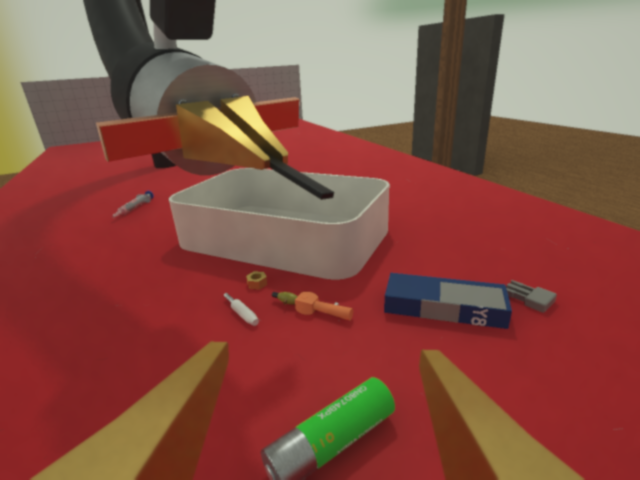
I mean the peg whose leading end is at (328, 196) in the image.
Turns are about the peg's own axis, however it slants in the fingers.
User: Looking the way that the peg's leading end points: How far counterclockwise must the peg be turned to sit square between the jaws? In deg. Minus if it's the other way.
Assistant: -10
